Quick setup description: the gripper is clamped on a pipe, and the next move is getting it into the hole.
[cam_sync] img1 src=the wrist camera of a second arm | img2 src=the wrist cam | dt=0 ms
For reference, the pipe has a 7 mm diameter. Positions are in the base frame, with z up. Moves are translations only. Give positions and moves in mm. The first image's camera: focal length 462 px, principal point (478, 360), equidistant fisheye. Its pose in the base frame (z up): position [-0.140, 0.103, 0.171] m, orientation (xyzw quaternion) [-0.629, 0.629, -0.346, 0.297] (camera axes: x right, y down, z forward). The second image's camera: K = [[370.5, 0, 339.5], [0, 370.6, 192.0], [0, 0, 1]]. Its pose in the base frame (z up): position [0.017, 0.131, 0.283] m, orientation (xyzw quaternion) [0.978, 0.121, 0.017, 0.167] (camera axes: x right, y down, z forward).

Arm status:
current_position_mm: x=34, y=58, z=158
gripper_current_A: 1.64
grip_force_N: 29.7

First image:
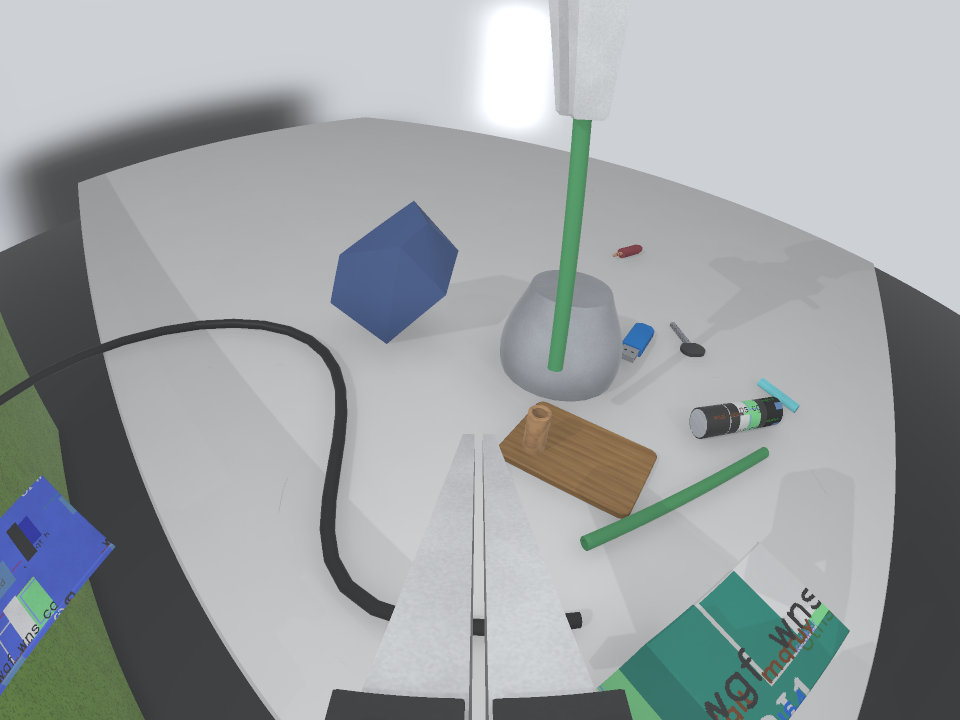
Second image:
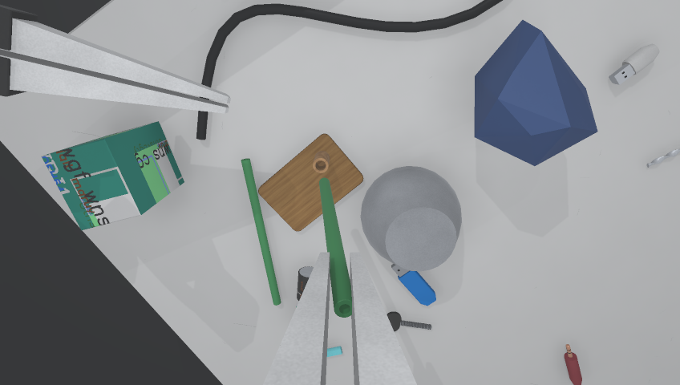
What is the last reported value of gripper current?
1.64 A
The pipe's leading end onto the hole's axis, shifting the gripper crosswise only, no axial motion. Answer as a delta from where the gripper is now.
x=-5, y=4, z=0
